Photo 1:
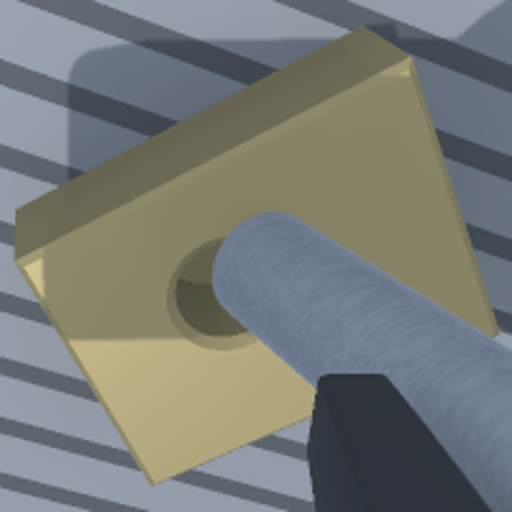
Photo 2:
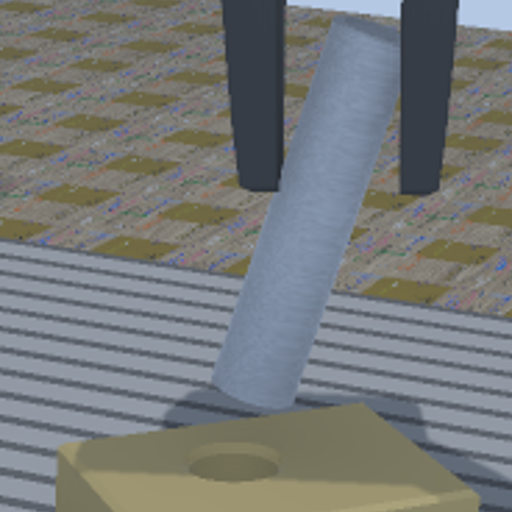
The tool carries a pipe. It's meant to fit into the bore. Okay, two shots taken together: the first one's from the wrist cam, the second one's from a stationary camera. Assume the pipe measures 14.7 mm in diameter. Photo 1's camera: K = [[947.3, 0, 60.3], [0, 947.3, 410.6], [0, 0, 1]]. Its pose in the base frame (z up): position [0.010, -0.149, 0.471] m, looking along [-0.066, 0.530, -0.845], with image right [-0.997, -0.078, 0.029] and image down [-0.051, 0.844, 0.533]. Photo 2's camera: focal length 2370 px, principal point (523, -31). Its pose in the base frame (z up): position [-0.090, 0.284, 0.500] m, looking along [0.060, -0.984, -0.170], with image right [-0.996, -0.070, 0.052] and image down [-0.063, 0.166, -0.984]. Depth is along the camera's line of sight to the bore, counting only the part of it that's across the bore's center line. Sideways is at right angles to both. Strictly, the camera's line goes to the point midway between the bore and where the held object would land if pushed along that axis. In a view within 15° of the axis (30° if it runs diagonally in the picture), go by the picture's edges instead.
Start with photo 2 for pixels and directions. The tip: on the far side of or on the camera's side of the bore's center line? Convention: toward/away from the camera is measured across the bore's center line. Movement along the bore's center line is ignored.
Far side

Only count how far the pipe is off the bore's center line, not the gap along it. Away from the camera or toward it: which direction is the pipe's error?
Away from the camera.

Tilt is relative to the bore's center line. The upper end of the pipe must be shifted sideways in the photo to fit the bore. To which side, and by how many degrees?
Left, 16°

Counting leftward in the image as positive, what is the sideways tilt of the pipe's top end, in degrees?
-16°
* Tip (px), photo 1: (263, 266)
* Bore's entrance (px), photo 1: (229, 295)
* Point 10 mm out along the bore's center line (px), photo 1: (242, 327)
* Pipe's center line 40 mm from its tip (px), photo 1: (465, 415)
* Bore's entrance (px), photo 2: (234, 461)
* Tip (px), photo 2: (252, 389)
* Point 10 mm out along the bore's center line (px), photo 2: (235, 405)
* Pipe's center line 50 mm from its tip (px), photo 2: (344, 119)
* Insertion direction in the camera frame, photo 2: [-0.05, 0.98, 0.17]
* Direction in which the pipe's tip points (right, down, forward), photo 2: [-0.33, 0.94, 0.13]
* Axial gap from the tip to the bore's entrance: 9.7 mm
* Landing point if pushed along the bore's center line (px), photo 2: (250, 443)
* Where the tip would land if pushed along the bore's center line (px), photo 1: (248, 238)
